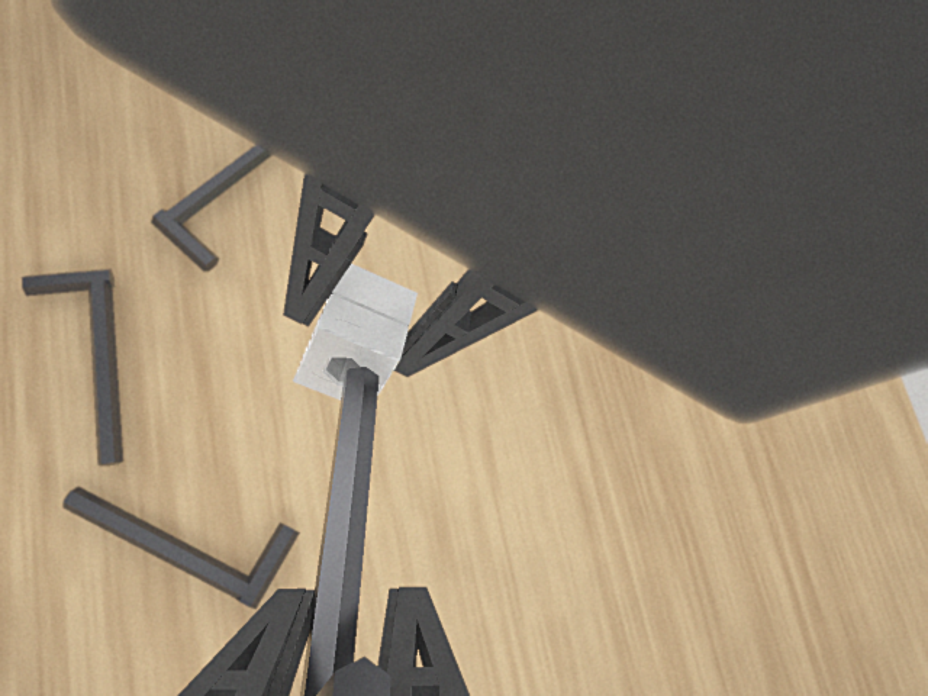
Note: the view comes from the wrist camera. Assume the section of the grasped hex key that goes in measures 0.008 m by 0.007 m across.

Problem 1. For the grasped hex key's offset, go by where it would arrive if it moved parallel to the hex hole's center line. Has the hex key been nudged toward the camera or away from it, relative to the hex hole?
Toward it

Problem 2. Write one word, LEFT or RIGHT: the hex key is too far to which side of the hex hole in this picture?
RIGHT

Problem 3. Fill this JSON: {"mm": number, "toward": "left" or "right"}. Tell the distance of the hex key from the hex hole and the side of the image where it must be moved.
{"mm": 3.8, "toward": "left"}

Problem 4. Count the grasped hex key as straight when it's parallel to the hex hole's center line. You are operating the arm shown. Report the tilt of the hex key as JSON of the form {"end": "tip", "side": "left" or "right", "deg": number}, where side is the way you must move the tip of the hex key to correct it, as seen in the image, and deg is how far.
{"end": "tip", "side": "right", "deg": 8.3}

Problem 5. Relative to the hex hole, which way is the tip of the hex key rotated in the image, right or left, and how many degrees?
Left, 8.3 degrees
